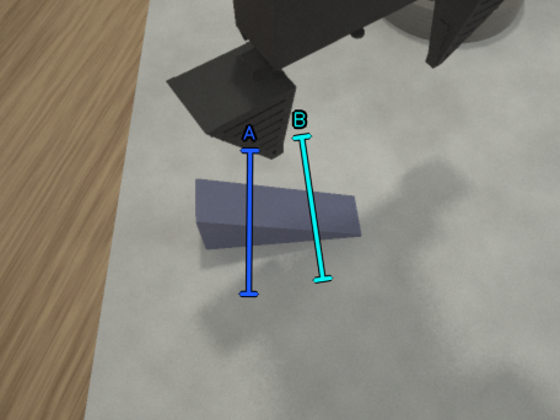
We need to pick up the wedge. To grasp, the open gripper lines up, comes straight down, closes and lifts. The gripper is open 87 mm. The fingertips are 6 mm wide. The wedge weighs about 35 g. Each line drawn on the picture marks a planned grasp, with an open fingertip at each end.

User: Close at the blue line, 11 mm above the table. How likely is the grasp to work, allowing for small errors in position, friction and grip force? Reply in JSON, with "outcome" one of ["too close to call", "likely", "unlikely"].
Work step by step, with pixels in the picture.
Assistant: Open fingertips: [250, 150] and [248, 294]
Way in: clear.
The fingers overlap it by 15 mm from their tips.
Width at the pads: 24 mm
Once gripped, the pads press on it head-on.
Weight: about 35 g
Center of mass: [260, 215], 6 mm horizontally from the middle of where it's gripped
The pads can hold that.
Answer: {"outcome": "likely"}
